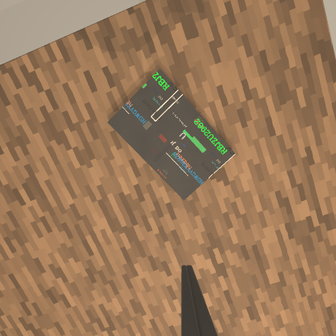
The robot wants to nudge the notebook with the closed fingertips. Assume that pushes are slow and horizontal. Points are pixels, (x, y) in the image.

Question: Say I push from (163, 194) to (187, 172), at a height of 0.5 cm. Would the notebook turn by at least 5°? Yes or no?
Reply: Yes
